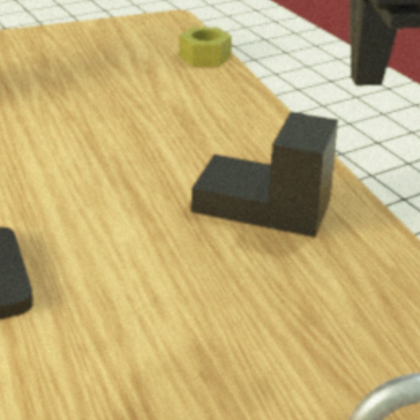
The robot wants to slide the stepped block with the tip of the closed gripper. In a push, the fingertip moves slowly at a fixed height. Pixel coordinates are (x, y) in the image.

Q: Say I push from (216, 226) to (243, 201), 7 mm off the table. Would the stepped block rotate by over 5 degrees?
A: Yes
